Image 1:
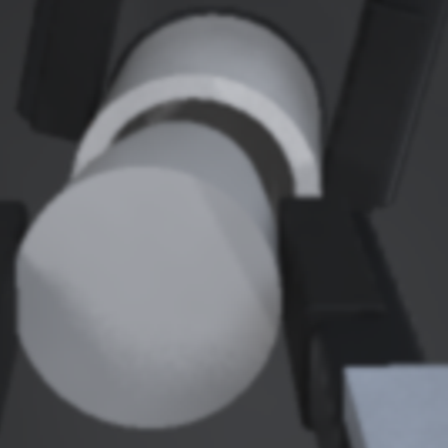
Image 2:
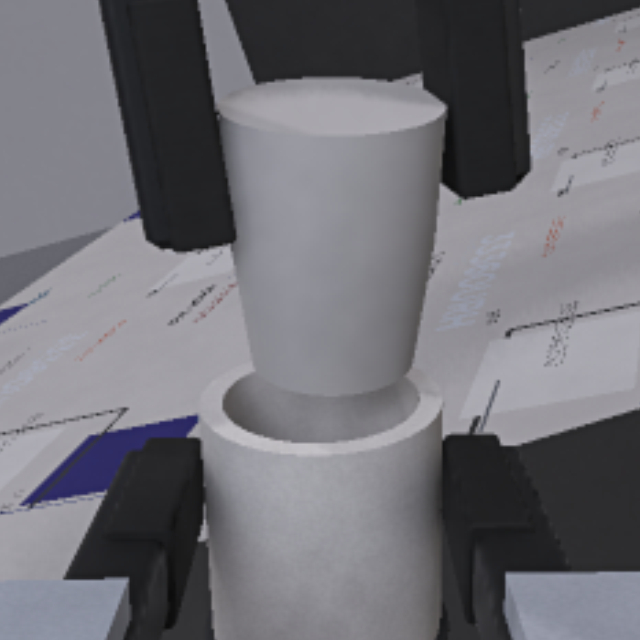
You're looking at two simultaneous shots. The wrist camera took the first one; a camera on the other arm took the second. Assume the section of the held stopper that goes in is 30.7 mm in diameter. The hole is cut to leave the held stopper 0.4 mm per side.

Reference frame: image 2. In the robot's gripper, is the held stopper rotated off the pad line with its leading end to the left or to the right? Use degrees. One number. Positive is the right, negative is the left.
-6
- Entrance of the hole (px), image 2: [321, 397]
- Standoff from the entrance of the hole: 7 mm
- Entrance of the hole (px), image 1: [195, 195]
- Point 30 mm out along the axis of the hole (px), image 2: [316, 217]
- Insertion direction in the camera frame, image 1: [0.06, -0.18, 0.98]
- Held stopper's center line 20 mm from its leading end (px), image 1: [164, 245]
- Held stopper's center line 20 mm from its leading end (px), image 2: [332, 237]
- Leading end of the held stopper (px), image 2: [332, 356]
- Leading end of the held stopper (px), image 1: [179, 204]
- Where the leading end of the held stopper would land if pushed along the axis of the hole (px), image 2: [333, 399]
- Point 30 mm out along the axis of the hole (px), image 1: [175, 272]
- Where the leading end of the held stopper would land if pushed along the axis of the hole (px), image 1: [183, 187]
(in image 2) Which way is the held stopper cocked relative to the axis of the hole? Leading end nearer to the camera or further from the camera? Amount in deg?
4° further
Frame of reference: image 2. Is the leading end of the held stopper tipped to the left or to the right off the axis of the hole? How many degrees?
1° left
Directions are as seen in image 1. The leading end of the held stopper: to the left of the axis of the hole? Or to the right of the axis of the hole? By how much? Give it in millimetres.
2 mm left
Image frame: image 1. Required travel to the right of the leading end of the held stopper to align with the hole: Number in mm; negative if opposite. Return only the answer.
2
